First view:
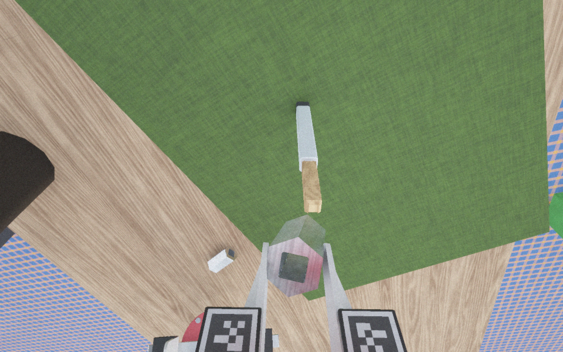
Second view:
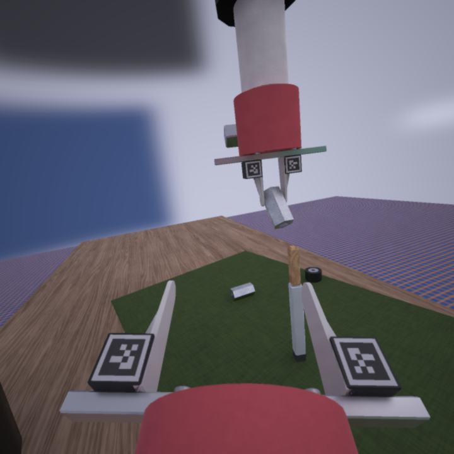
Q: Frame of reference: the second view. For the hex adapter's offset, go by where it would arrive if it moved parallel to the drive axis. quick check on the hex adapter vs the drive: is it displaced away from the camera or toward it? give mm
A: away from the camera, 1.3 mm

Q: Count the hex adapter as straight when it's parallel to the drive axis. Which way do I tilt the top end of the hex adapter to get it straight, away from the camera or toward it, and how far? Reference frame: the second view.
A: Toward the camera, 29 degrees

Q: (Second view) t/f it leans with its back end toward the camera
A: false

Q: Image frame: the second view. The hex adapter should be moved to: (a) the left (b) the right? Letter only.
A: b

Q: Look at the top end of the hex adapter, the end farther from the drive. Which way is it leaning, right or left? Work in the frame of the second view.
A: Left

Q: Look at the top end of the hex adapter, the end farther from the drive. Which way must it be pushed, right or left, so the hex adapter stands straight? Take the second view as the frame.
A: Right
